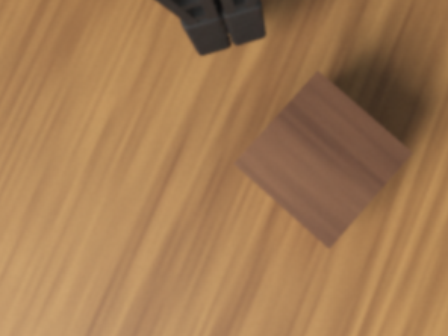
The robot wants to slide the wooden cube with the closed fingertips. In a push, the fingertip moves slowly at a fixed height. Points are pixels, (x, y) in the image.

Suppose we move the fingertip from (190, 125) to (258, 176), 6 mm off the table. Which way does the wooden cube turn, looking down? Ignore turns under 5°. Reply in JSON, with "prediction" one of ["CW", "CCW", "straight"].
{"prediction": "CCW"}
